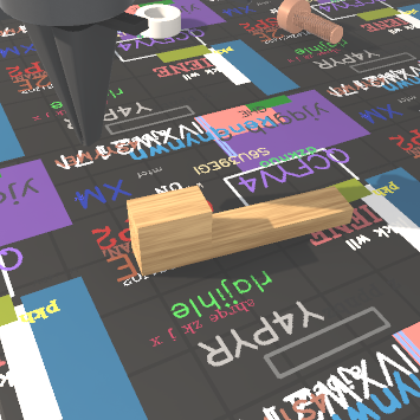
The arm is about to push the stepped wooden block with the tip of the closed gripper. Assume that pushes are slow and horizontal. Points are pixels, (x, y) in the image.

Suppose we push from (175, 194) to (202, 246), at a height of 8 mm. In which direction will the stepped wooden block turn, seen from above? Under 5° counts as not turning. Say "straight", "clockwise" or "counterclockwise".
counterclockwise
